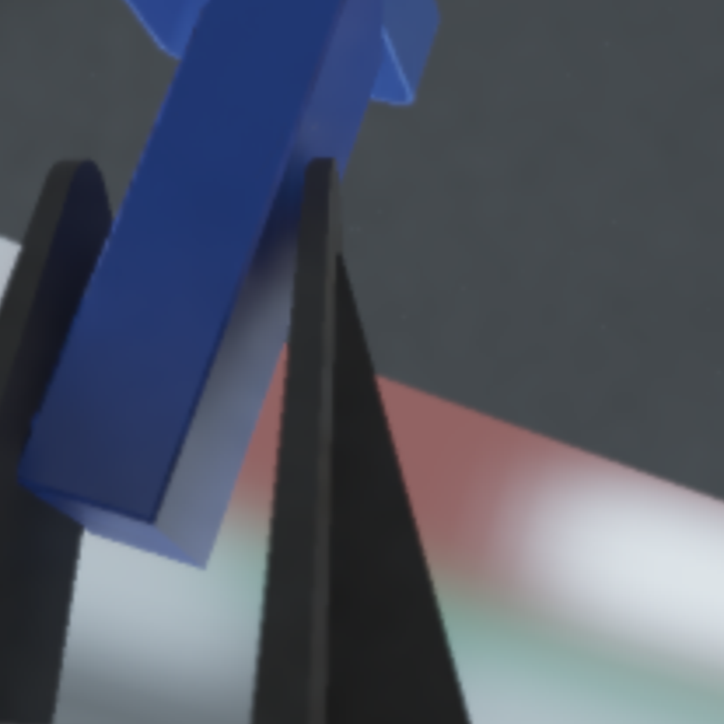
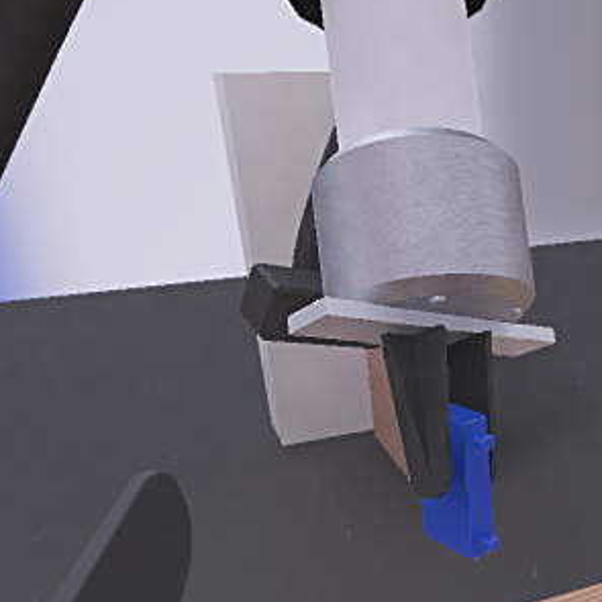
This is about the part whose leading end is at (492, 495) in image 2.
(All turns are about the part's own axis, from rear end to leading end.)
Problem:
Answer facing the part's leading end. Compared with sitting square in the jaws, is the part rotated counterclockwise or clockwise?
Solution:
Counterclockwise
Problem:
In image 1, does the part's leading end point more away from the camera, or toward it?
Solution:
Away
